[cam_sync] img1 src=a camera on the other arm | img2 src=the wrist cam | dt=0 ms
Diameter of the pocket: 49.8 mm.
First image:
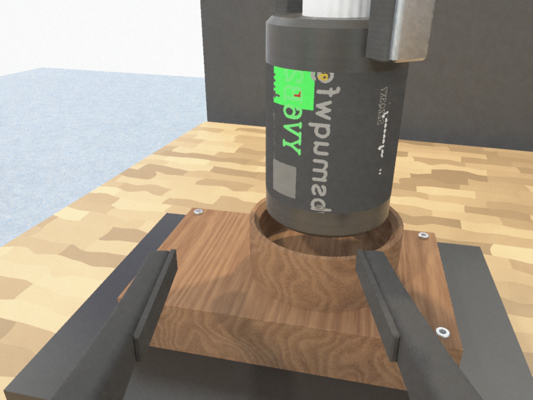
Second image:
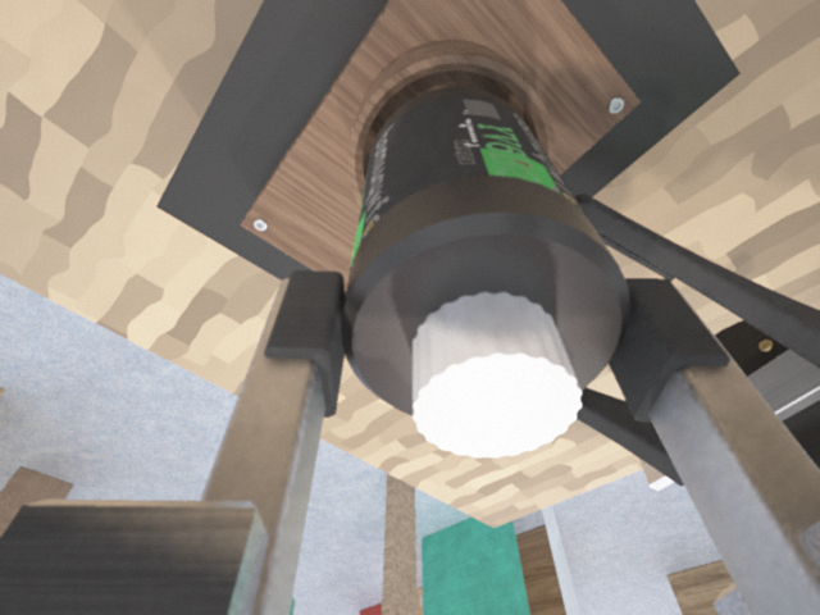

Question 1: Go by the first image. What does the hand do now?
It's lined up and straight, so push it straight in.
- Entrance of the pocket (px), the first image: [325, 217]
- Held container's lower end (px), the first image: [326, 209]
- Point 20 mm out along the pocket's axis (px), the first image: [328, 168]
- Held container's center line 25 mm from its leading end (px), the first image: [330, 146]
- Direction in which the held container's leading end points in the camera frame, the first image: [0.00, 0.90, 0.44]
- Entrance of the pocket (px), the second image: [450, 170]
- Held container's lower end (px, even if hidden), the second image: [451, 174]
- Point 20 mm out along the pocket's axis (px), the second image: [457, 203]
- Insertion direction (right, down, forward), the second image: [-0.01, -0.64, 0.77]
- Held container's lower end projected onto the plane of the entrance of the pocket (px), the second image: [450, 169]
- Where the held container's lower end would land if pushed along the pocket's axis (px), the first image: [325, 216]
